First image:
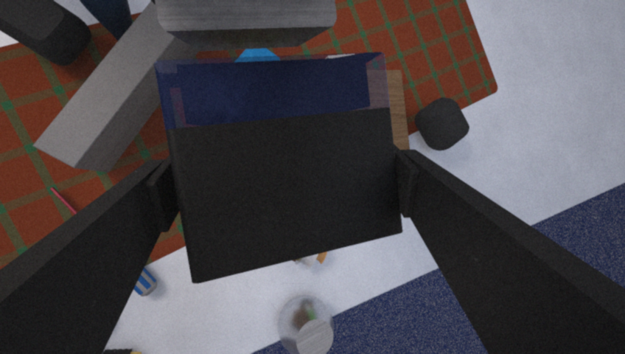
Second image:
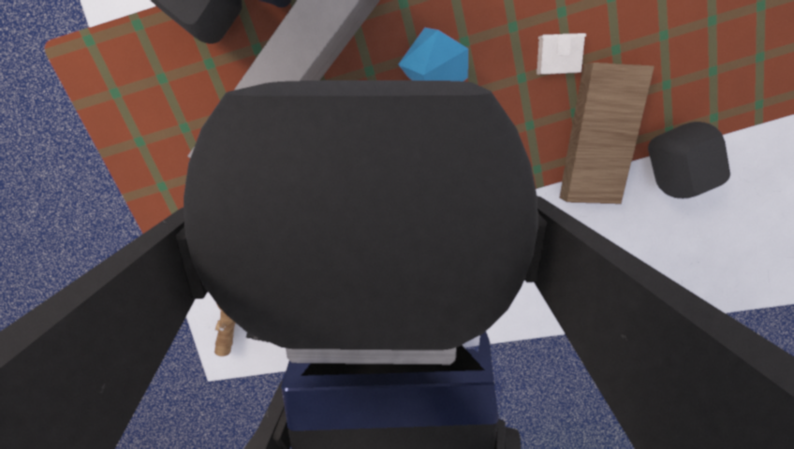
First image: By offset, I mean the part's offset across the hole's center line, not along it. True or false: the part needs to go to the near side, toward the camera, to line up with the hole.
False

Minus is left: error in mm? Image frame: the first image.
-3.4 mm

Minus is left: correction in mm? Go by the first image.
3.4 mm

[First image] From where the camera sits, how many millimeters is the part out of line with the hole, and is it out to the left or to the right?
3.4 mm, to the left
